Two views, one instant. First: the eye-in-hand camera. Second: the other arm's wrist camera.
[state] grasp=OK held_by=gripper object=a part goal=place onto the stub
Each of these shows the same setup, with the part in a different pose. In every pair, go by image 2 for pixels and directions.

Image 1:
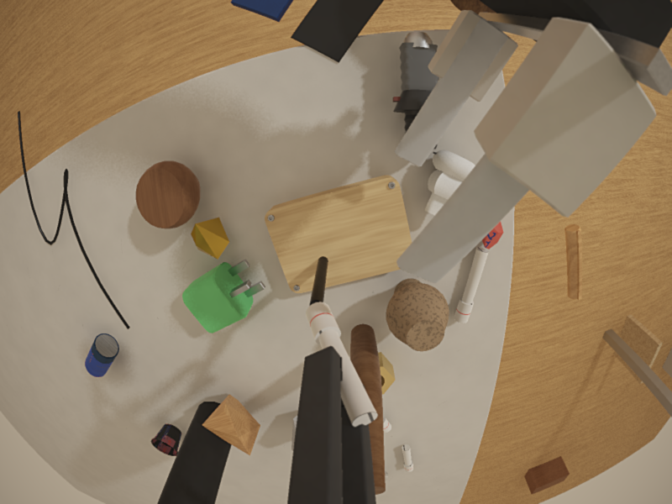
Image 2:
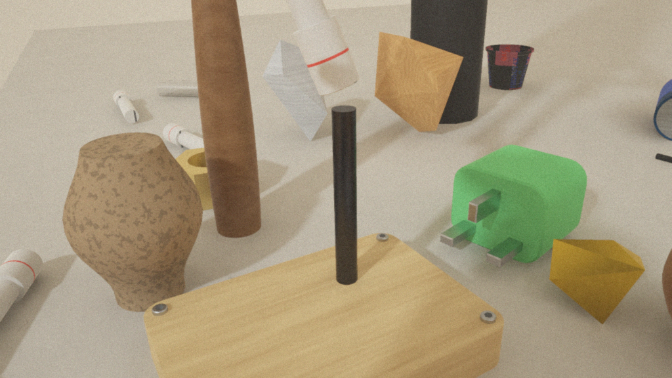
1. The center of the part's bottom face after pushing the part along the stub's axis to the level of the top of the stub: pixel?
(340, 109)

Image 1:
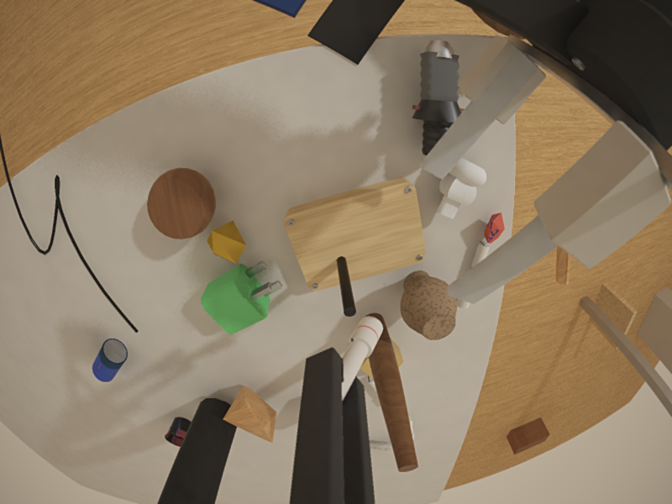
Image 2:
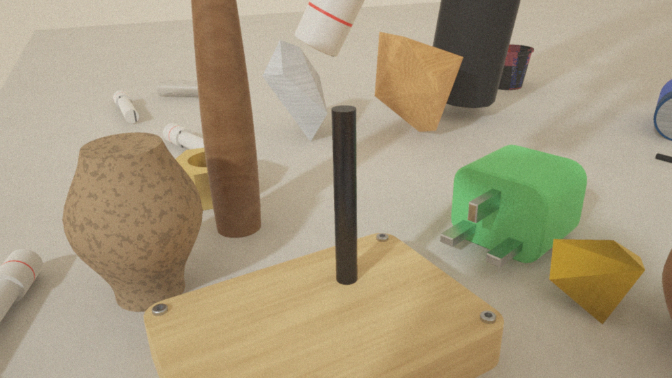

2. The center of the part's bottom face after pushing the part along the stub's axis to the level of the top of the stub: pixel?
(318, 116)
